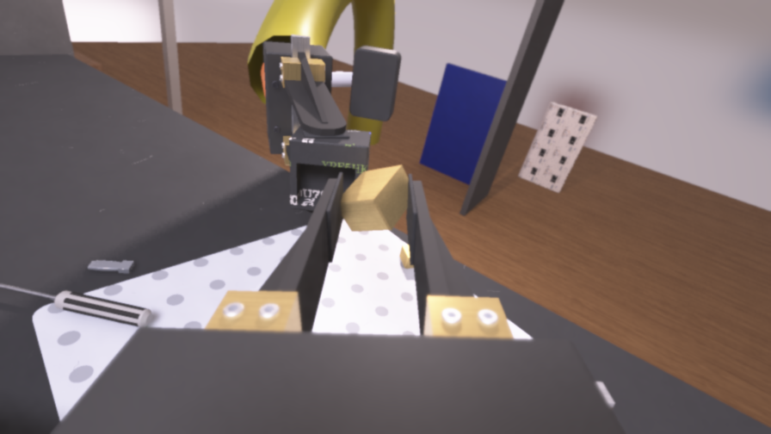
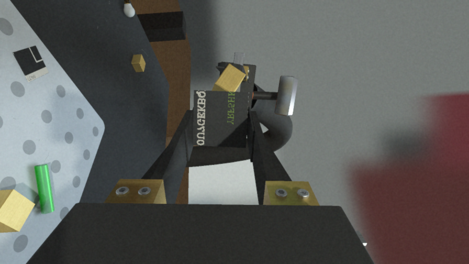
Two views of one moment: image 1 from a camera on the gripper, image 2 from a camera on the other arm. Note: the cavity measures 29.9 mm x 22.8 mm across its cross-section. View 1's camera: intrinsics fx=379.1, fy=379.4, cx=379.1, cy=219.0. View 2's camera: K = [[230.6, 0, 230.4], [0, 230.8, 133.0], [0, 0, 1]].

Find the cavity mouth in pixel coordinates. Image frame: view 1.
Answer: [325, 186]
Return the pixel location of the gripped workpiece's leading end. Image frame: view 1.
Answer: [389, 182]
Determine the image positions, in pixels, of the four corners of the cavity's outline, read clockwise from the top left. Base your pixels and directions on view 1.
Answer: [296, 163], [355, 168], [353, 208], [297, 203]
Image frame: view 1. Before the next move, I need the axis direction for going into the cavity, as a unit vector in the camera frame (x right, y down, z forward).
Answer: [0.03, -0.47, 0.88]
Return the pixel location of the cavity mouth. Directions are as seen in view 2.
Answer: [218, 117]
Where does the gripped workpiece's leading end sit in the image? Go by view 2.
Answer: [231, 78]
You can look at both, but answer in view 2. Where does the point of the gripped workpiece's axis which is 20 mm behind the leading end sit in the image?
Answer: [225, 89]
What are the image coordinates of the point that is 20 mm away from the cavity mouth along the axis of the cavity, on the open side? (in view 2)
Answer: [221, 116]
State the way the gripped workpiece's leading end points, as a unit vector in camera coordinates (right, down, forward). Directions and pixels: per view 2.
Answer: [0.27, -0.29, -0.92]
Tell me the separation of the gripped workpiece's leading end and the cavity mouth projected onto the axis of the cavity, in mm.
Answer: 6.6 mm
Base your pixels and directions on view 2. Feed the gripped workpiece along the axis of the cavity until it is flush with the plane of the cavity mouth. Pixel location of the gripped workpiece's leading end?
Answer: [230, 77]
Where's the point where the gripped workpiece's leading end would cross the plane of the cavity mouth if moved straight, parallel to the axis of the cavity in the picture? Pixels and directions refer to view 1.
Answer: [389, 177]
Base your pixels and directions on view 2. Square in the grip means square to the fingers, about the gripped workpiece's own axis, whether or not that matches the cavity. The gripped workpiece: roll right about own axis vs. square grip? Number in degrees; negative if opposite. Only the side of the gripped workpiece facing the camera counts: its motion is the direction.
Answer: -30
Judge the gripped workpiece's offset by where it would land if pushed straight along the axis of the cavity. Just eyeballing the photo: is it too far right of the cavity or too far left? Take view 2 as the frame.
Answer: It's too far right.
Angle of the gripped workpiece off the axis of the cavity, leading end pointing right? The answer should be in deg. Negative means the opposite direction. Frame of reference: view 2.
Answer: 19
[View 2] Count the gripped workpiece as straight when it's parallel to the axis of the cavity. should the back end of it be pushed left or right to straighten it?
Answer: right
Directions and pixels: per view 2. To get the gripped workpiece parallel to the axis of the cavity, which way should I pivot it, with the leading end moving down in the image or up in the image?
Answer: Down
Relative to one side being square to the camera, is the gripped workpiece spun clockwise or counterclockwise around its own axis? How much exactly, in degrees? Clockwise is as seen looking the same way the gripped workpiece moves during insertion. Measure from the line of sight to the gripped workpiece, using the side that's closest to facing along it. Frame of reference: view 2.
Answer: Counterclockwise, 5 deg
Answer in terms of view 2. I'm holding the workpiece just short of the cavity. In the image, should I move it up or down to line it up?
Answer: down
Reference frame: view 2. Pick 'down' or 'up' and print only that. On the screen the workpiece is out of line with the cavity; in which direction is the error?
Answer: up
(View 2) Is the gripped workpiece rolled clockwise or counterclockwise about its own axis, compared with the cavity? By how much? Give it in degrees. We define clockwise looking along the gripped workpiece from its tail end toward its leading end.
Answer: Counterclockwise, 30 deg
